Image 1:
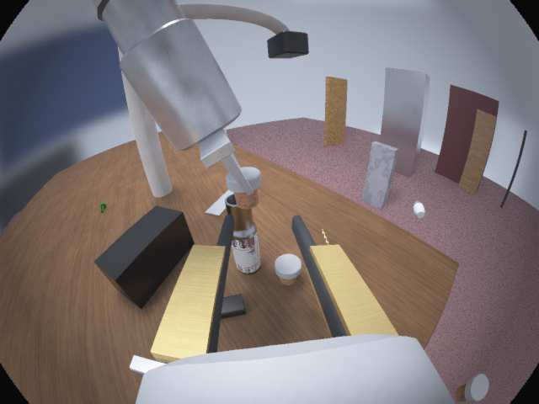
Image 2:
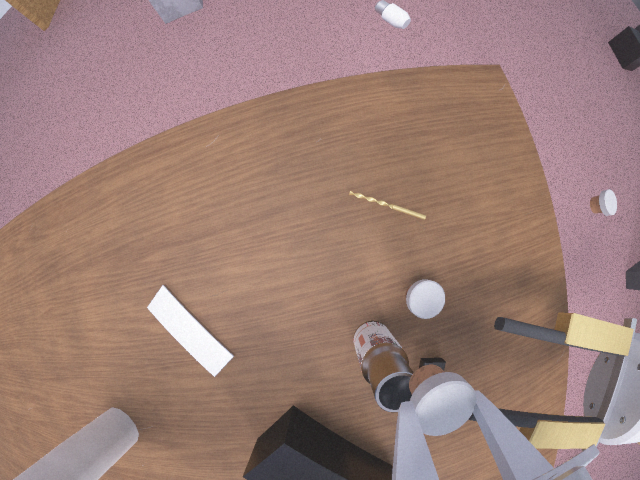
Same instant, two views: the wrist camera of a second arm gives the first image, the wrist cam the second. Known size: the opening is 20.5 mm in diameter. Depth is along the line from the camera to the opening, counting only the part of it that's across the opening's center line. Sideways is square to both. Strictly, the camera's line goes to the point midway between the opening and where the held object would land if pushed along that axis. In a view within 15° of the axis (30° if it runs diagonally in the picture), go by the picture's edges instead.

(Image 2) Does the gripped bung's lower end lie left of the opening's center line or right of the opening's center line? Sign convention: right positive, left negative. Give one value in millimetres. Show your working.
Leading end at (427, 381), opening at (398, 393)
Gap along the axis ≈ 1.8 mm
Pushed straight in, it lands at (425, 380)
Its miss has a component of 30.1 px right
Scale that way ≈ 2.01 px/mm
Offset = 30.1 / 2.01 = 15.0 mm
=> 15.0
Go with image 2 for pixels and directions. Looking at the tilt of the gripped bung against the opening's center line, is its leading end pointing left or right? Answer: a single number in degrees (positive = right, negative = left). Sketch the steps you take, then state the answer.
Leading end at (427, 381)
20 mm back along its center line: (440, 401)
If it were straight, that would be at (441, 400)
The difference has a component of 1.1 px left
At about 2.31 px/mm, that's 1.1 / 2.31 = 0.5 mm
Its back end leans asin(0.5 / 20) = 1° that way, so its leading end points right
=> 1
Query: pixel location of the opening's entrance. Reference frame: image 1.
(237, 198)
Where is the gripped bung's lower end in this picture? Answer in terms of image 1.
(247, 203)
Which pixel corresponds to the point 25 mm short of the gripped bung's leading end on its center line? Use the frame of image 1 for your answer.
(243, 177)
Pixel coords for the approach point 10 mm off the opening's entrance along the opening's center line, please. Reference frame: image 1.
(235, 189)
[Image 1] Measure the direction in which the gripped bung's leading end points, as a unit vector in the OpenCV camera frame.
[0.08, 0.84, 0.54]
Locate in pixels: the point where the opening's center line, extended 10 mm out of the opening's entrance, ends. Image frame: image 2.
(403, 402)
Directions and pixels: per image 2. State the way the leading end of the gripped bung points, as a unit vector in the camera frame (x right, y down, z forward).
[0.04, 0.00, 1.00]
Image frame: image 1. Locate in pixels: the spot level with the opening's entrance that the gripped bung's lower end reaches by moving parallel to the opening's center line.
(247, 204)
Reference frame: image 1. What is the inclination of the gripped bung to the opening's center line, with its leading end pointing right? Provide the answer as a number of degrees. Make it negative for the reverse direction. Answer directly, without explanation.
2
